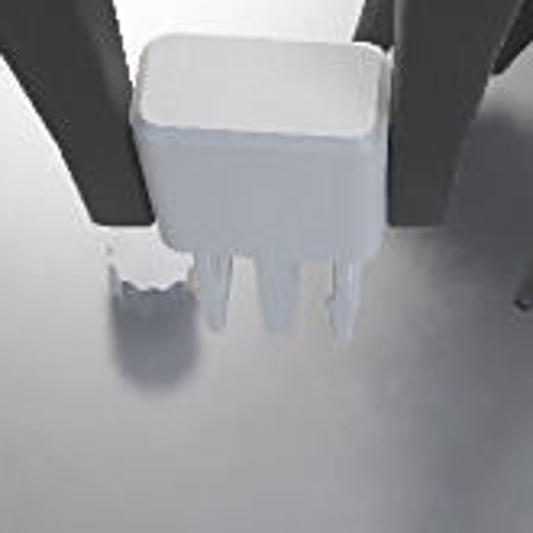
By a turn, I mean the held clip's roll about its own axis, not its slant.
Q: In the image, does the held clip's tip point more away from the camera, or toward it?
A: Away
